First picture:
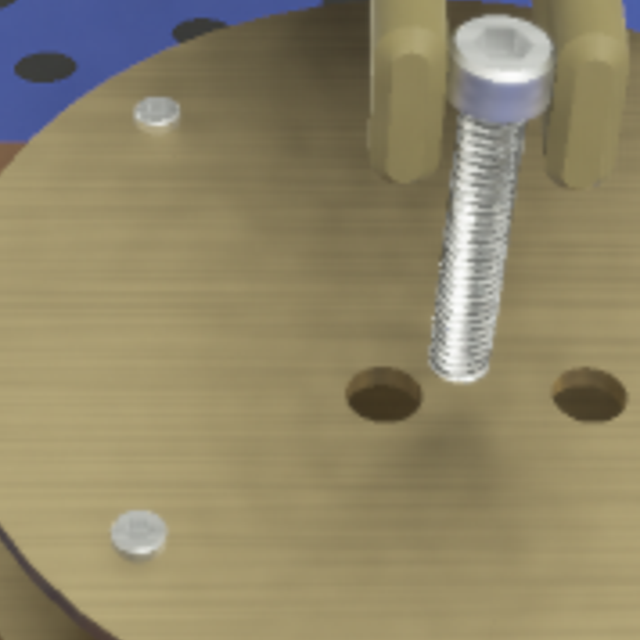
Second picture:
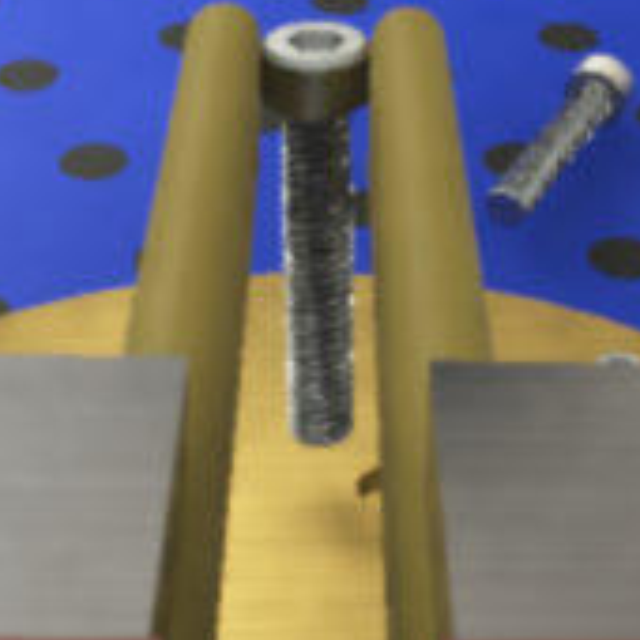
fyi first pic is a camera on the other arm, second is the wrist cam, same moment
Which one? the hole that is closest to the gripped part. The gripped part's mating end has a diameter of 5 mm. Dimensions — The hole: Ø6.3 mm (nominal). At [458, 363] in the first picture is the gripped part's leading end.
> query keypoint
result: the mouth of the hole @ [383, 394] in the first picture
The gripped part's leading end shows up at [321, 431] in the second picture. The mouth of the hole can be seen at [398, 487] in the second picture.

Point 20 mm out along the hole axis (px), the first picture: [398, 210]
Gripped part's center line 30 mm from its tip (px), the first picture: [501, 58]
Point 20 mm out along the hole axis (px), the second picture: [403, 244]
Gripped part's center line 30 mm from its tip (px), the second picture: [315, 58]
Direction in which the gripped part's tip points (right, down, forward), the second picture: [0.00, 0.94, 0.35]
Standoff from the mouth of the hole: 4.5 mm
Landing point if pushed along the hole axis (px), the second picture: [321, 483]
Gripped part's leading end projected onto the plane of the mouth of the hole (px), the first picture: [454, 401]

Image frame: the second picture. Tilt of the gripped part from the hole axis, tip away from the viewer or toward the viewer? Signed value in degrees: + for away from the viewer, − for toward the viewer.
2

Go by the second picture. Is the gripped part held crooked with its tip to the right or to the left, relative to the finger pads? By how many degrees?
Right, 2°
